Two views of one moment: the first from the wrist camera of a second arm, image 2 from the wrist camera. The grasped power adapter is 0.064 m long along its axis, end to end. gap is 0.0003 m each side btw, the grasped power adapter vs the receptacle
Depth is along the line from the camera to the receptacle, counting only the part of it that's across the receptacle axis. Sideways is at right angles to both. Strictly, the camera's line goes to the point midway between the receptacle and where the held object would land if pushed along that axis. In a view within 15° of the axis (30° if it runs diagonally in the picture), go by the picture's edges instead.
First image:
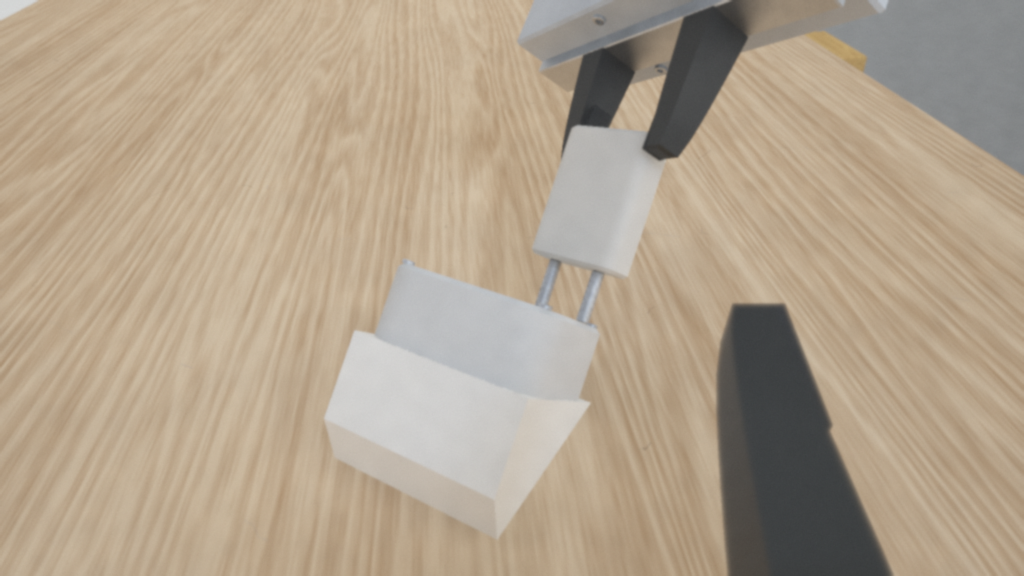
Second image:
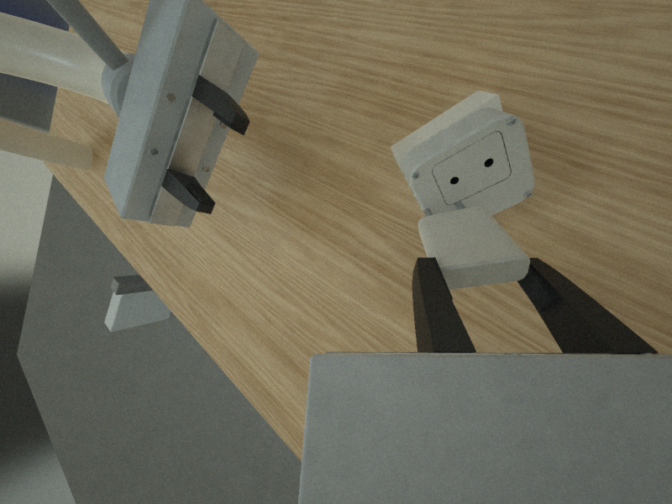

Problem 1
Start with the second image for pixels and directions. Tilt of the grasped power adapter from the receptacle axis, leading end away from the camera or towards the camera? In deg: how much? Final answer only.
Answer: Away, 2 deg
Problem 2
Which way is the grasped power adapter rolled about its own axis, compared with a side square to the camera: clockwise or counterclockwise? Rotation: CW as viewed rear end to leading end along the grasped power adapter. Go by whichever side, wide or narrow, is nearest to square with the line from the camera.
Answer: Clockwise
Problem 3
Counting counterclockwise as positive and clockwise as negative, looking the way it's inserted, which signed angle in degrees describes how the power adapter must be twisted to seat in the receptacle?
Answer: 17°
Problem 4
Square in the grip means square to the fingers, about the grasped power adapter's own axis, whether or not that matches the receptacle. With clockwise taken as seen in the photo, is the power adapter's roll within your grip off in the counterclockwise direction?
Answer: Yes
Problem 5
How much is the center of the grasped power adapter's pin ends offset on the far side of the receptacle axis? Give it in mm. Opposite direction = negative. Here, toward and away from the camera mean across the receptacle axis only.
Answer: +8.5
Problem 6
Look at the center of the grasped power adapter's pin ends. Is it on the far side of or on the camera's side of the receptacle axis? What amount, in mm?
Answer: Far side, 8.5 mm
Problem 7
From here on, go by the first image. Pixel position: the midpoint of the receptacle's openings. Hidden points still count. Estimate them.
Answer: [489, 292]
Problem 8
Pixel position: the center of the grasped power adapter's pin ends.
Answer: [560, 315]
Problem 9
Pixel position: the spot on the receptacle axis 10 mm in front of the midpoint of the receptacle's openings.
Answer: [499, 263]
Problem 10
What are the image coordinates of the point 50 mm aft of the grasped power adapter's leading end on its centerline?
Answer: [606, 175]
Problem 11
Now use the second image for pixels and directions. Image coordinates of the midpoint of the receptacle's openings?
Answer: [471, 171]
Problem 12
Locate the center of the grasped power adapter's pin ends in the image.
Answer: [442, 207]
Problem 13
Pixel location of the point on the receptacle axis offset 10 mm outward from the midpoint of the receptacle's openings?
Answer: [478, 178]
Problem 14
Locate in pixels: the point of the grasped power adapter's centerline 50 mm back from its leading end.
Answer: [469, 255]
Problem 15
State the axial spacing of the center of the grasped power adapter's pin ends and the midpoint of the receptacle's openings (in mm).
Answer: 0.4 mm
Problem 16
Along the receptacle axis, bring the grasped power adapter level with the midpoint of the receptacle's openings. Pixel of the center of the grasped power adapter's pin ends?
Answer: [442, 207]
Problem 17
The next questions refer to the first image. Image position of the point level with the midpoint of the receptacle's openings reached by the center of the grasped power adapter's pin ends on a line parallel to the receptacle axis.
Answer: [560, 316]
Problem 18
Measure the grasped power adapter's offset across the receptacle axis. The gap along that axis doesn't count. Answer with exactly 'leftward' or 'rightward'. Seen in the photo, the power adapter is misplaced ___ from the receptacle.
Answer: rightward
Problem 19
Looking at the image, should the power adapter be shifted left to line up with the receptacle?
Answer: Yes
